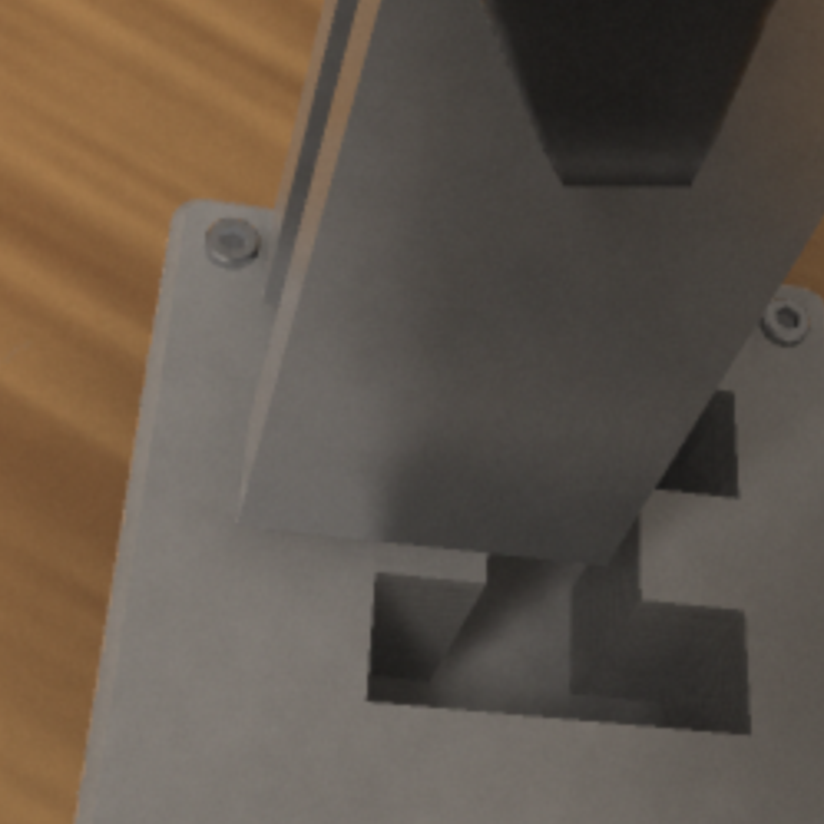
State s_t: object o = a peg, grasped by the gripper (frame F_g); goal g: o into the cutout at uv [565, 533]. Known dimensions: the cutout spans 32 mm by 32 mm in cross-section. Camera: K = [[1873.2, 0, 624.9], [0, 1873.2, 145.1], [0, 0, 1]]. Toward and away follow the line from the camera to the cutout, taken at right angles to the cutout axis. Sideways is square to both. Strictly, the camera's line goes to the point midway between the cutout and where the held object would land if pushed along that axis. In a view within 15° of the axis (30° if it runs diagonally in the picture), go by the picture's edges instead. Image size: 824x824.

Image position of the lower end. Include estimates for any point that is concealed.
[431, 389]
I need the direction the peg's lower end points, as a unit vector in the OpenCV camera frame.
[-0.28, 0.60, 0.75]
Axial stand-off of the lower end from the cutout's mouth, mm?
2 mm
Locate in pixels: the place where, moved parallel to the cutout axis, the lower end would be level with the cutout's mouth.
[426, 400]
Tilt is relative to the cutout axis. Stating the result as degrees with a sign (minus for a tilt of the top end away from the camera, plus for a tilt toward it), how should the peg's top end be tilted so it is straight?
+2°
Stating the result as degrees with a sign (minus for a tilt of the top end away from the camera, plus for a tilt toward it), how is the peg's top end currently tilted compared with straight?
-2°
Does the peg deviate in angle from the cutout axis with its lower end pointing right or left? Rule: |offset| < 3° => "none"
none
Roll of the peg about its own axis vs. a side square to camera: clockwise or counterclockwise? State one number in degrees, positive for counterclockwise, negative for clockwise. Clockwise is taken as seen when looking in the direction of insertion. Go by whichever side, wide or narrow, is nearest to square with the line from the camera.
16
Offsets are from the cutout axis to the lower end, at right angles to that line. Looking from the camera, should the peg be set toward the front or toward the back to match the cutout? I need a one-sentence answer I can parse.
It should be set toward the front.
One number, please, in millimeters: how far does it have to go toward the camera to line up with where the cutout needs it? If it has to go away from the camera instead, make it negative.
+5 mm
